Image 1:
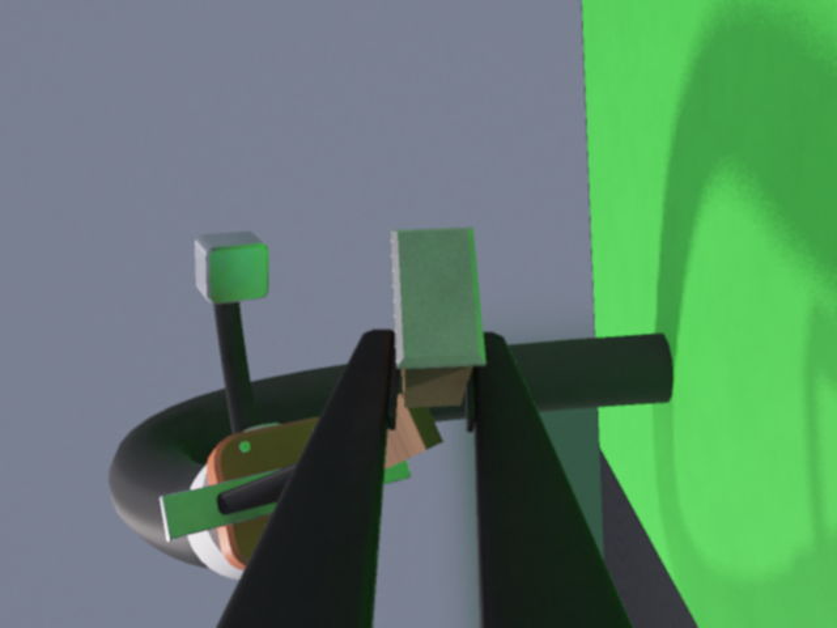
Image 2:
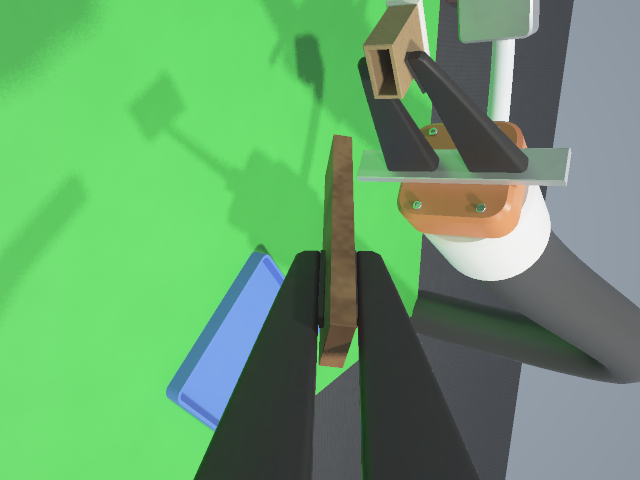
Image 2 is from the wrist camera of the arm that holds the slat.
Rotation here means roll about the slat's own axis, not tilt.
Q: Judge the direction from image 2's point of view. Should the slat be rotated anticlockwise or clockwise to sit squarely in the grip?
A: anticlockwise

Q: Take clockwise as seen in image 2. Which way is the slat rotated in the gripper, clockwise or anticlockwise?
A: clockwise

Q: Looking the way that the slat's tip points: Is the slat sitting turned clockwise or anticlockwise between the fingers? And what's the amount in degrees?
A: 10° clockwise
